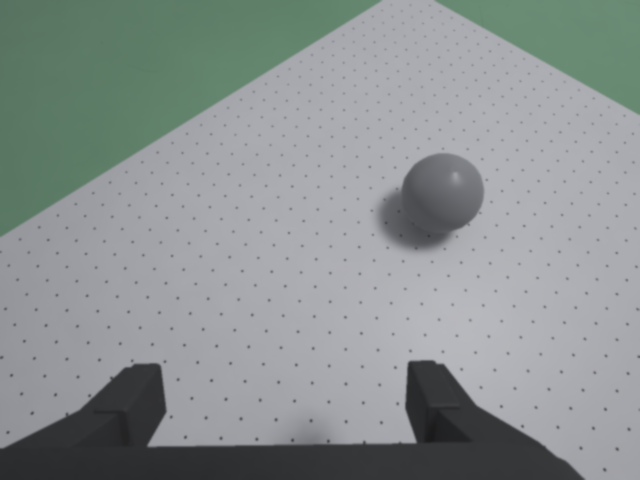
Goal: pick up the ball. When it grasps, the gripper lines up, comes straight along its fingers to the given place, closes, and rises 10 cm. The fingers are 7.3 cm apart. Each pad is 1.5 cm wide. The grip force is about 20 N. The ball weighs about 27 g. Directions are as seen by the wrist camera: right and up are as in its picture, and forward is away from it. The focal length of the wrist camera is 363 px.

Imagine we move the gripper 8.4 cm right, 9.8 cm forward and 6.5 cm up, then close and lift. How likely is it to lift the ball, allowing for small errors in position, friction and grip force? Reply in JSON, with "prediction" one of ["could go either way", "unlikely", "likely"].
{"prediction": "likely"}

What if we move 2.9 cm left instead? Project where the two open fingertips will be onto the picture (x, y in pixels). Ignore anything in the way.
(68, 388) and (310, 385)

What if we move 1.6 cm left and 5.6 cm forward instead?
(181, 338) and (341, 336)
